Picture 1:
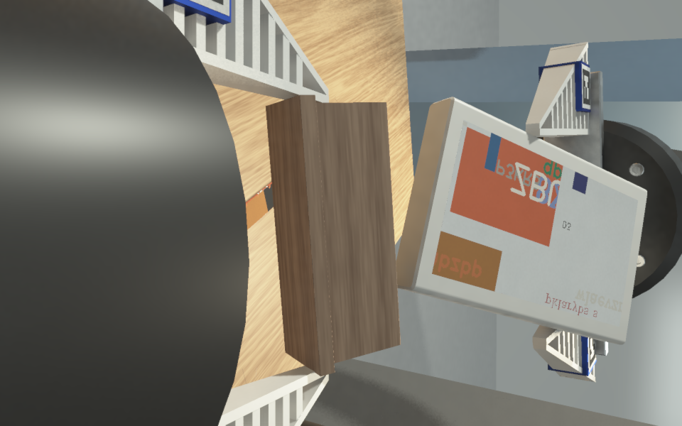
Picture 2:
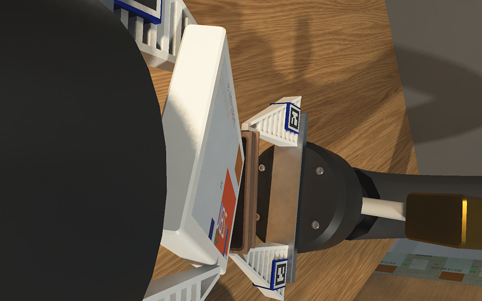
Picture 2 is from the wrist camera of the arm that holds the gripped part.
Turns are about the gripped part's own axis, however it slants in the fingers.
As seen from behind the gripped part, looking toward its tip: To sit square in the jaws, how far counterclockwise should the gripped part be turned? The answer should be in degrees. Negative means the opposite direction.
+5
